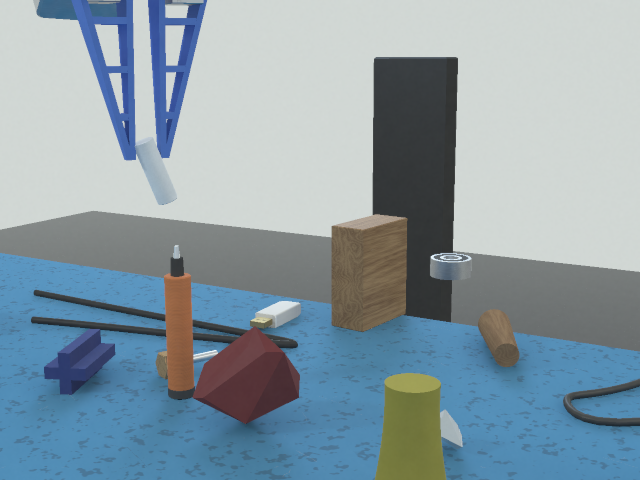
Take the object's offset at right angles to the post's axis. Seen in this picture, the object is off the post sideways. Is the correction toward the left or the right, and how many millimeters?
Toward the right, 4 mm
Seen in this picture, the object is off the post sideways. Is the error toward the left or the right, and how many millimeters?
Toward the left, 4 mm
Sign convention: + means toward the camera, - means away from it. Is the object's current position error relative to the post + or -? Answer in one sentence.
The error is +.
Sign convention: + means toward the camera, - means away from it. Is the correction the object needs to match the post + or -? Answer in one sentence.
The correction is -.
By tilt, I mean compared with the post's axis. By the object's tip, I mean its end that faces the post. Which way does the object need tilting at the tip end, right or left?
Left
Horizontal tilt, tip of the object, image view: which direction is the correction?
Left
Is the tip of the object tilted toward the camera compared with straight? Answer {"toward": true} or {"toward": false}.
{"toward": false}
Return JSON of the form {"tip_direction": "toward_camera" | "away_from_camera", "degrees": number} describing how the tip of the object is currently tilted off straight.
{"tip_direction": "away_from_camera", "degrees": 8.1}
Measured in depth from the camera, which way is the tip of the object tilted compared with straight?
Away from the camera
